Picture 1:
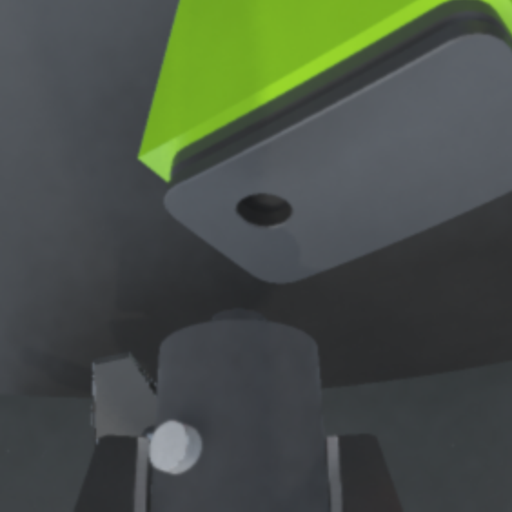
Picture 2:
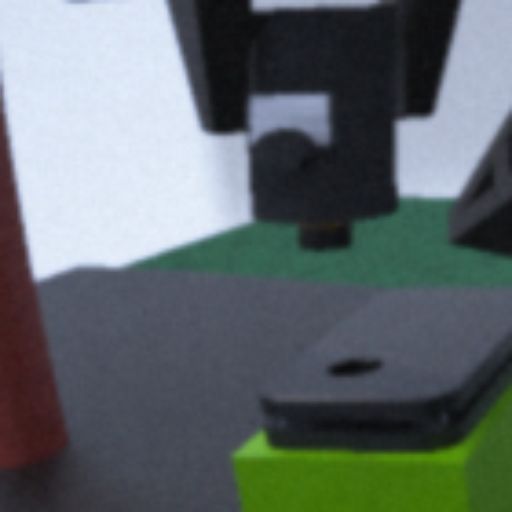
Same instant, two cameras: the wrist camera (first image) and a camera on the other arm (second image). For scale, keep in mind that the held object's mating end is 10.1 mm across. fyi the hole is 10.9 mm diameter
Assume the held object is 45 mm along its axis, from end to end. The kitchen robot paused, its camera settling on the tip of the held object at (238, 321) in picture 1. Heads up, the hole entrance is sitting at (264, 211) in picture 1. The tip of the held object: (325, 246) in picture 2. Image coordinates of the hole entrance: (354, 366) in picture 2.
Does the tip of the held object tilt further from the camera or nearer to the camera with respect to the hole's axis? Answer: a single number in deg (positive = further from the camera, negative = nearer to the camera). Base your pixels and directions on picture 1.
-1
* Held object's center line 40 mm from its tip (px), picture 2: (319, 33)
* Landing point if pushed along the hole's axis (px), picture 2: (342, 371)
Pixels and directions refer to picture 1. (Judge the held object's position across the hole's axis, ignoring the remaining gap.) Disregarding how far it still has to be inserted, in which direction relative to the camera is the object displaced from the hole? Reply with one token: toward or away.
away
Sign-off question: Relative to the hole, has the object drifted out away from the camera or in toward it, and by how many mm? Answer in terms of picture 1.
Out away from the camera, 0.9 mm
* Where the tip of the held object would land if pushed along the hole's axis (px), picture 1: (249, 213)
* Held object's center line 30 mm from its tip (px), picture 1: (239, 482)
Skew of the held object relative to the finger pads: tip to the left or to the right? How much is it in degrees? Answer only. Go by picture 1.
0°
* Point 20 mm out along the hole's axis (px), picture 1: (257, 296)
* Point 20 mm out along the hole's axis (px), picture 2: (341, 267)
